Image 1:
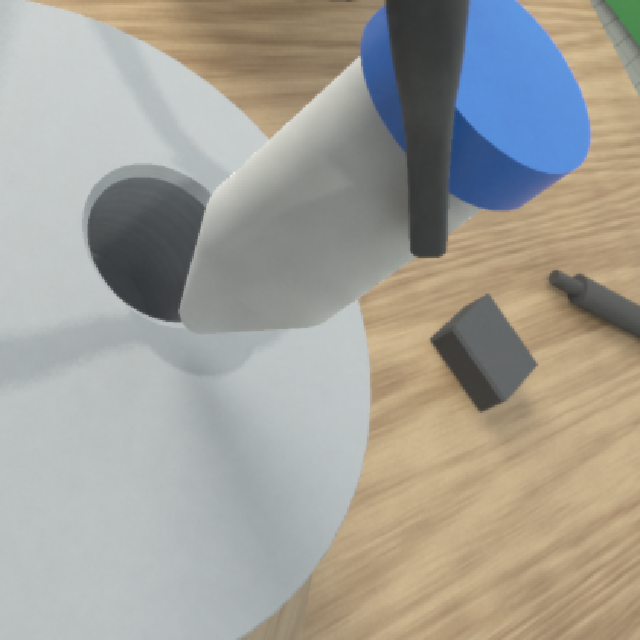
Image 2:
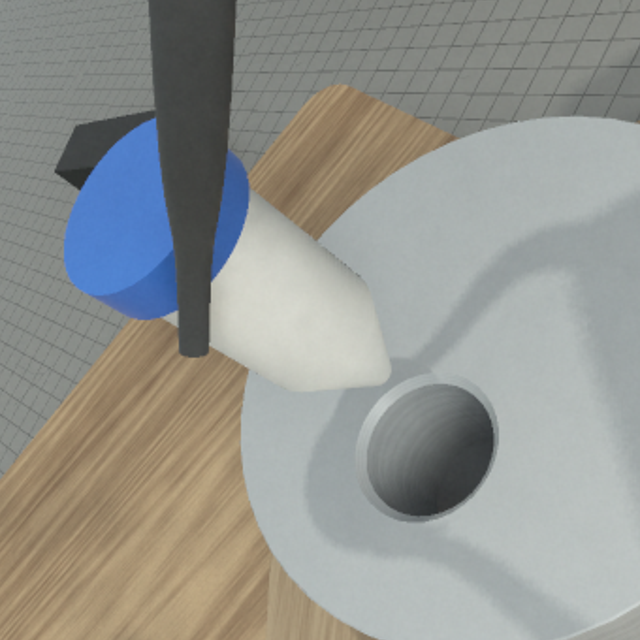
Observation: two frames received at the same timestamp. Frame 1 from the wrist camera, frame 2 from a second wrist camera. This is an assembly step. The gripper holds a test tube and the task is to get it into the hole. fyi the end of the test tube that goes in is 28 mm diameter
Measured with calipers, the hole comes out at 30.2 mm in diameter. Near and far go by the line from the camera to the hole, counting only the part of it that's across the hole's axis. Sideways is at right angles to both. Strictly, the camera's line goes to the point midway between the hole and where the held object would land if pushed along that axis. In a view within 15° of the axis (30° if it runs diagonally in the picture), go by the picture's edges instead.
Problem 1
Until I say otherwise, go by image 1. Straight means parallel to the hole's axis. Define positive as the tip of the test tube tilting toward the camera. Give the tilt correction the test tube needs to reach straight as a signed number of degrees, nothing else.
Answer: -3
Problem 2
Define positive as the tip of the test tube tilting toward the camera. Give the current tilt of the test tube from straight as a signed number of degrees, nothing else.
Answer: 3
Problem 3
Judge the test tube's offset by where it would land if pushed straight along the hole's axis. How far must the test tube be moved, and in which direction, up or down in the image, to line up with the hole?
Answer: 13.6 mm up
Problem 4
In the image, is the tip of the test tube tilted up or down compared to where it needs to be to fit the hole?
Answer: down
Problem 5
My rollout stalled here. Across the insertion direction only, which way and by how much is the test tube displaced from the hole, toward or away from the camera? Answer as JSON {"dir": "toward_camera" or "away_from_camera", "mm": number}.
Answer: {"dir": "toward_camera", "mm": 11.3}
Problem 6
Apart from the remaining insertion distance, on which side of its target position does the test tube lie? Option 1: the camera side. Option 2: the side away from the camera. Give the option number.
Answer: 1
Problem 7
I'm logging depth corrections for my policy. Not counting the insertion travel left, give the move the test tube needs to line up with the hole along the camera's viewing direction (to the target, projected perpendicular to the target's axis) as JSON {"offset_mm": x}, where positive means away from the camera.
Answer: {"offset_mm": 11.3}
